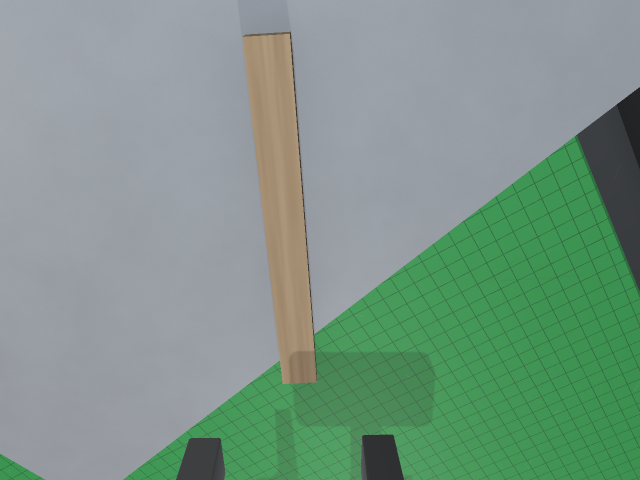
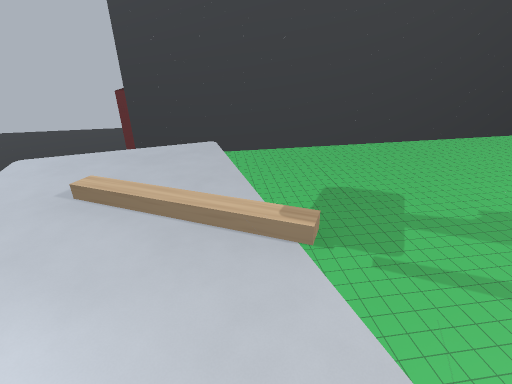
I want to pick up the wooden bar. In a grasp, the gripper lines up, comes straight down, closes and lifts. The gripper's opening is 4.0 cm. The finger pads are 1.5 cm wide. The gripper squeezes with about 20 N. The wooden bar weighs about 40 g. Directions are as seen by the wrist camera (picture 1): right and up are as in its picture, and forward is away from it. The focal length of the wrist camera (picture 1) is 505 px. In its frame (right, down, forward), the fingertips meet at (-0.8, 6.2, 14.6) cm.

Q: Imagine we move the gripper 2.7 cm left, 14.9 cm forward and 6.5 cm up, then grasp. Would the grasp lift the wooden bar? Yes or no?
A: No

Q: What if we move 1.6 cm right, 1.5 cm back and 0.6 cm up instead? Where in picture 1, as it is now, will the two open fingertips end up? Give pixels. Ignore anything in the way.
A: (275, 456) and (429, 454)

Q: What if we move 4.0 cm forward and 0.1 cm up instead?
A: (243, 408) and (352, 406)

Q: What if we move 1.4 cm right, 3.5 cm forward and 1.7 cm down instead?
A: (281, 460) and (392, 457)

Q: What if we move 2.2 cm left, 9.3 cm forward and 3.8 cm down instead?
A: (214, 452) and (299, 451)

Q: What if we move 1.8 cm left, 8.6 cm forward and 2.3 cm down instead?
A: (220, 425) and (307, 424)
